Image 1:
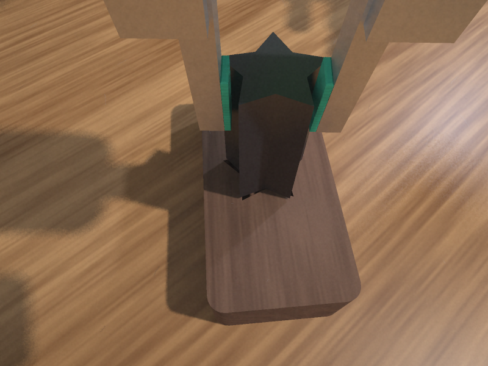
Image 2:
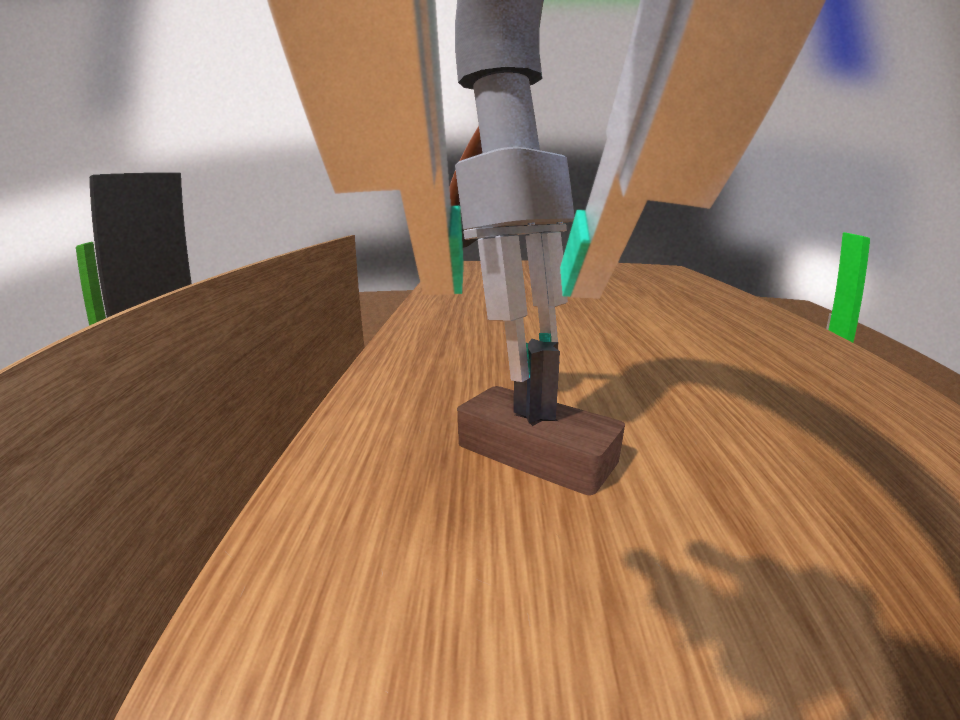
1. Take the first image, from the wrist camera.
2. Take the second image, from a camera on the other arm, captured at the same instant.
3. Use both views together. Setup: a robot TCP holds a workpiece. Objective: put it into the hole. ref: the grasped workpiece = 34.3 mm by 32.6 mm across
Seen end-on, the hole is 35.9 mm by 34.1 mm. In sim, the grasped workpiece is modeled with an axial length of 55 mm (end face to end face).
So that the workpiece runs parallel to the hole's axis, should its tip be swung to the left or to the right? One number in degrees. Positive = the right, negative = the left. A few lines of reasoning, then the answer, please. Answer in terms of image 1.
Tip at [264, 168]
50 mm back along its center line: [273, 83]
If it were straight, that would be at [273, 83]
The difference has a component of 0.0 px to the left
At about 3.18 px/mm, that's 0.0 / 3.18 = 0.0 mm
Its top leans asin(0.0 / 50) = 0° that way
Answer: 0
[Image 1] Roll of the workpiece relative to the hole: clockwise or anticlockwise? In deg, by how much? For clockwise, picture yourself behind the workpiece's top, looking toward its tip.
clockwise, 6 degrees
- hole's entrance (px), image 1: [263, 168]
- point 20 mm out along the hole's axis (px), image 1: [266, 141]
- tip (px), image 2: [536, 413]
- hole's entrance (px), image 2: [537, 414]
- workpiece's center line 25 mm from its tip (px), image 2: [537, 383]
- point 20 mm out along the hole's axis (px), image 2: [538, 391]
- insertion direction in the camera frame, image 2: [0.01, 0.93, 0.36]
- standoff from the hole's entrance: 1.1 mm
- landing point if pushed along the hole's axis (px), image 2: [536, 414]
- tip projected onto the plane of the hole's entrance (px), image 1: [264, 170]
